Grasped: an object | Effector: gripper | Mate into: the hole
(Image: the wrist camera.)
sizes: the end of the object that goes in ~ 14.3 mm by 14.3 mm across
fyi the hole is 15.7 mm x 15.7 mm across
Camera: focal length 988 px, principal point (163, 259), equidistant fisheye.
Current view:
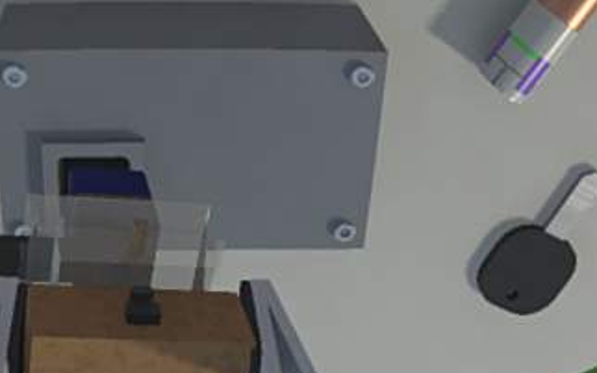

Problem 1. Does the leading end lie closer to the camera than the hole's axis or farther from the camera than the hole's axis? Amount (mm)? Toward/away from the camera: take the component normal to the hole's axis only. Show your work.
Leading end at (103, 200), hole at (94, 188)
Gap along the axis ≈ 29.2 mm
Pushed straight in, it lands at (106, 133)
Its miss has a component of 56.0 px closer to the camera
Scale that way ≈ 4.01 px/mm
Offset = 56.0 / 4.01 = 14.0 mm
Answer: closer, 14.0 mm
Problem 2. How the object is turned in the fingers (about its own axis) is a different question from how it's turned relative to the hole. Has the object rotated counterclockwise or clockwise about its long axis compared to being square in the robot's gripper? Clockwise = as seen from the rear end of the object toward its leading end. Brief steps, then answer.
Across its leading end, its midline runs from (68, 198) to (138, 202)
Square in the fingers, that would run from (68, 202) to (138, 197)
So it's rolled about 8° clockwise
Answer: clockwise
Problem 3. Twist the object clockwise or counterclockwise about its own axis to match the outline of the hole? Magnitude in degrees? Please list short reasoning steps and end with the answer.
Across its leading end, its midline runs from (68, 198) to (138, 202)
Matched to the hole, that would run from (68, 202) to (138, 197)
So it's rolled about 8° clockwise
Answer: counterclockwise, 8°
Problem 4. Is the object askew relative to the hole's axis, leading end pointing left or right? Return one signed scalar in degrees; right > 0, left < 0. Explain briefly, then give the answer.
Leading end at (103, 200)
50 mm back along its center line: (138, 360)
If it were straight, that would be at (96, 367)
The difference has a component of 41.1 px right
At about 6.69 px/mm, that's 41.1 / 6.69 = 6.1 mm
Its rear end leans asin(6.1 / 50) = 7° that way, so its leading end points left
Answer: -7
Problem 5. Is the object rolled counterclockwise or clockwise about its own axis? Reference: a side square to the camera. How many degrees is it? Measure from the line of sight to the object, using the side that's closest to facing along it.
clockwise, 17°
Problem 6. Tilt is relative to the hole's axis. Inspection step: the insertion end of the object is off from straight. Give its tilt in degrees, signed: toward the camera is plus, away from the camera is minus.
-2°
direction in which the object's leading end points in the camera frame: [-0.15, -0.53, 0.84]
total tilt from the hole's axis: 7°
